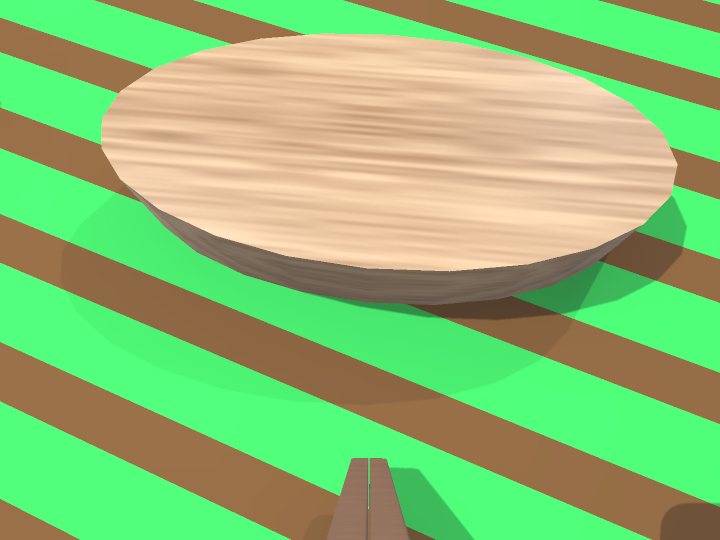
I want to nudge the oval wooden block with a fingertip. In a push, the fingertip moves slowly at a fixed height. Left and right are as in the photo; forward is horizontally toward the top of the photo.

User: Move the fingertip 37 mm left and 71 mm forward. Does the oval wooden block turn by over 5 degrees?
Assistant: Yes.

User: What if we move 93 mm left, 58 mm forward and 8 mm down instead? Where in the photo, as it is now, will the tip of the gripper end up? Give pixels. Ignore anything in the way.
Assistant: (72, 266)

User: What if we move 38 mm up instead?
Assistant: (368, 476)
